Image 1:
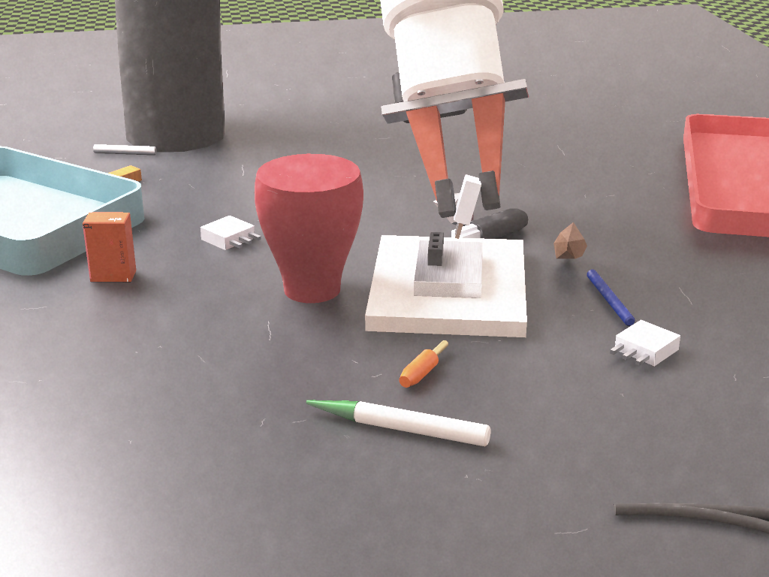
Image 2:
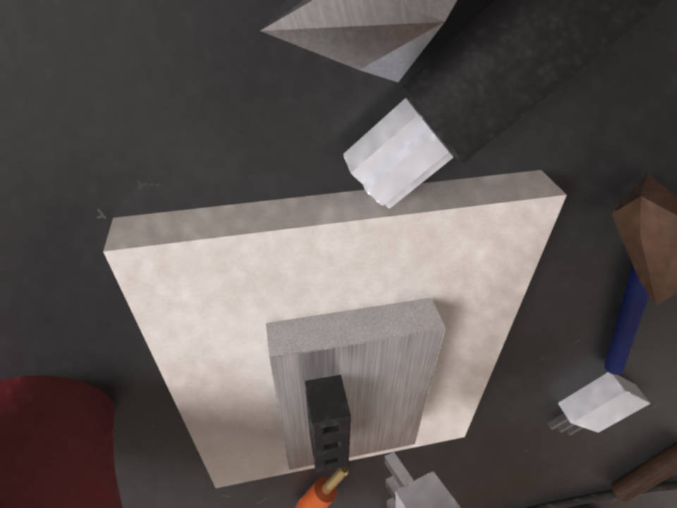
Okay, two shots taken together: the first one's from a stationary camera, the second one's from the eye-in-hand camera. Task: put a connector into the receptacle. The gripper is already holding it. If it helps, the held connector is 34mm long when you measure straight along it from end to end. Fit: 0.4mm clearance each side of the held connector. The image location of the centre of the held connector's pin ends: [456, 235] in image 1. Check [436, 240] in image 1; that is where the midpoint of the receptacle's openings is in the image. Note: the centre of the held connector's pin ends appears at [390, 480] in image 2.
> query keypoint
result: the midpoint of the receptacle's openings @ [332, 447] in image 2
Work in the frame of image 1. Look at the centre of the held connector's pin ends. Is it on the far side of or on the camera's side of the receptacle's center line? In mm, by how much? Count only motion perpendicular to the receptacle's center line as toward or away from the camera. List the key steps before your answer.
Image 1: tip at [456, 235], receptacle at [436, 240]
Image 2: tip at [390, 480], receptacle at [332, 447]
Let g be the gap along the axis, d the offset away from image 1's camera, and s the offset to the right in image 1
s ≈ 12.0 mm
In image 1 it looks 3.0 mm out along the axis: 0.91 g + 0.42 d = 3.0
In image 2 it looks 9.6 mm out along the axis: 0.92 g - 0.4 d + 0.02 s = 9.6
Solving: g = 6.8 mm, d = -7.7 mm
=> 7.7 mm to the camera's side
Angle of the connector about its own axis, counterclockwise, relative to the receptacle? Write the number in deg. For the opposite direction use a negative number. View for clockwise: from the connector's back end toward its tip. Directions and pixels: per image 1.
0
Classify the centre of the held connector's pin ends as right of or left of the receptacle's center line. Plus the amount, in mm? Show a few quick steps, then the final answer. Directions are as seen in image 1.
Tip at [456, 235], receptacle at [436, 240]
Gap along the axis ≈ 6.9 mm
Pushed straight in, it lands at [456, 246]
Its miss has a component of 20.5 px right
Scale that way ≈ 1.71 px/mm
Offset = 20.5 / 1.71 = 12.0 mm
=> 12.0 mm right
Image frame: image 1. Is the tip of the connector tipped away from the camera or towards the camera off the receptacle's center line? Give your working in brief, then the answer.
If it were straight, the connector would be seen about 65° from end-on
It's seen about 80° from end-on
Its back end leans 80 - 65 = 15° away from the camera, so its tip points towards the camera
=> towards
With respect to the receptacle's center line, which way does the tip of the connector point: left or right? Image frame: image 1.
left
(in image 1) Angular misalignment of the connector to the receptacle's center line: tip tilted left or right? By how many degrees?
15 deg left
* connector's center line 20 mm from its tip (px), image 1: [466, 202]
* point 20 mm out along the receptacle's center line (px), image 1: [436, 209]
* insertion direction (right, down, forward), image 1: [0.00, 0.89, 0.46]
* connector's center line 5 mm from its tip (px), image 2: [401, 498]
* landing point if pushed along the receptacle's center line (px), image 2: [381, 451]
